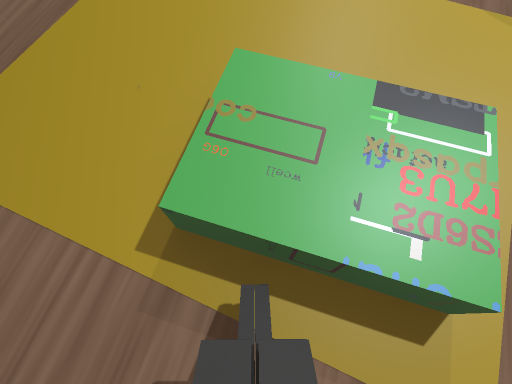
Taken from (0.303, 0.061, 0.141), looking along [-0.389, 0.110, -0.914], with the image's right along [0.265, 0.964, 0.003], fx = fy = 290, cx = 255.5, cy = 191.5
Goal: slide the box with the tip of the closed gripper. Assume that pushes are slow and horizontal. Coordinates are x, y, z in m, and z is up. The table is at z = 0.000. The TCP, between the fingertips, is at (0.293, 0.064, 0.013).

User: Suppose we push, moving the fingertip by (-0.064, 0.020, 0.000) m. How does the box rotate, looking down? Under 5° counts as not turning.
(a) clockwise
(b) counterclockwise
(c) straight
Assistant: a

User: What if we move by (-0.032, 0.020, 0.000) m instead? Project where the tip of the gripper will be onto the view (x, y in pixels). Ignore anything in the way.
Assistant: (278, 211)

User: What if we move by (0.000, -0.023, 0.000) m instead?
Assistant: (200, 308)

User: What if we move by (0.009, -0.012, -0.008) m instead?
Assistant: (233, 322)
